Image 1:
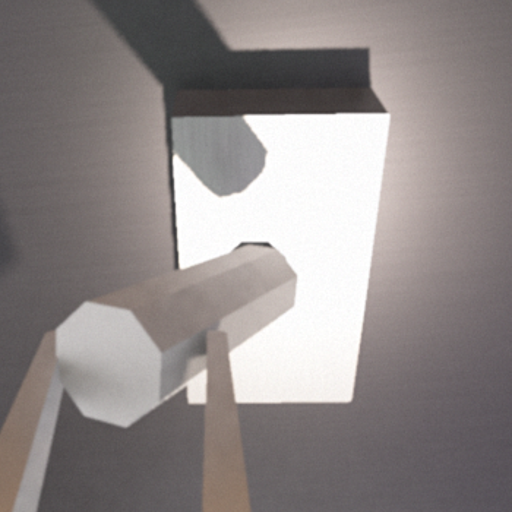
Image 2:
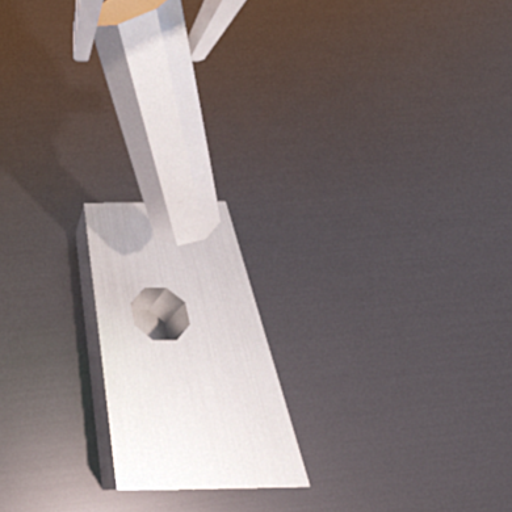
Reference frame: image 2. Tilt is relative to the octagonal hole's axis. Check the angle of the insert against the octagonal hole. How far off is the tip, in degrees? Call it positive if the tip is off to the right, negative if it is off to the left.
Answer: +24°
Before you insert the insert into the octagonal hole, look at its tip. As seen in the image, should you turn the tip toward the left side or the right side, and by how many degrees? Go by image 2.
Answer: The left side, 24 degrees
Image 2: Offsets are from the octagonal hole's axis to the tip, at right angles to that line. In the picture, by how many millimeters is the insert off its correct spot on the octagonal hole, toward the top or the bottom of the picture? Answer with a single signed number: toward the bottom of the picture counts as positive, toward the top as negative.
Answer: -18.5 mm
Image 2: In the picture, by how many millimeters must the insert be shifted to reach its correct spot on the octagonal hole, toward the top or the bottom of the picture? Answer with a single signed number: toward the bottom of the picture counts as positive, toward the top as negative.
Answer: +18.5 mm
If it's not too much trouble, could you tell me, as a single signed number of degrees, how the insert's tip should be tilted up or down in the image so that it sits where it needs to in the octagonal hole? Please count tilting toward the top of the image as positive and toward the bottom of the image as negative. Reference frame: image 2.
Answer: +19°
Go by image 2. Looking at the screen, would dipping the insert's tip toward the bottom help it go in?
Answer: No
